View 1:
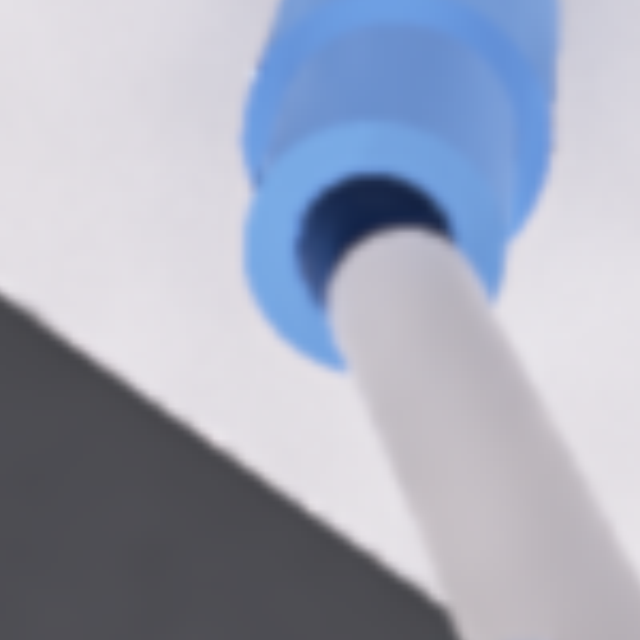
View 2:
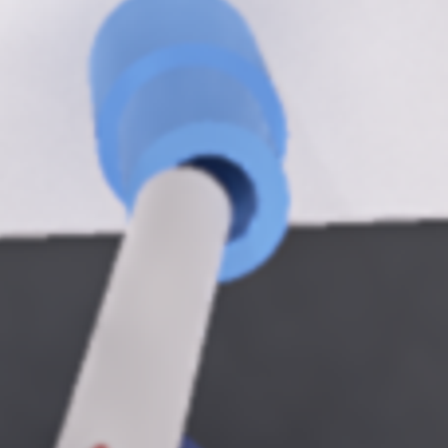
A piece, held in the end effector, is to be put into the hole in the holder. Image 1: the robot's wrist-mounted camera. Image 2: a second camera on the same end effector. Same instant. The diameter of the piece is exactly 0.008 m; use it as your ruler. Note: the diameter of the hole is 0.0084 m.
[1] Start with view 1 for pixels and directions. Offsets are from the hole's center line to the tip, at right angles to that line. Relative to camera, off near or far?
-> Far
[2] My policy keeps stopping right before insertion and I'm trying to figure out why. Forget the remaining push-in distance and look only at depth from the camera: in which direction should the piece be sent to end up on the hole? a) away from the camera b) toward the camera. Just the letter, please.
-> b
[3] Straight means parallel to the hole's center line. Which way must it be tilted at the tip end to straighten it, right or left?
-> right
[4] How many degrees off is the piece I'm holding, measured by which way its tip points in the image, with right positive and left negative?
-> -11°
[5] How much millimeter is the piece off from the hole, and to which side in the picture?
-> 2.1 mm to the right
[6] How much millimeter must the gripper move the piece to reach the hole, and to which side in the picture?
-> 2.1 mm to the left
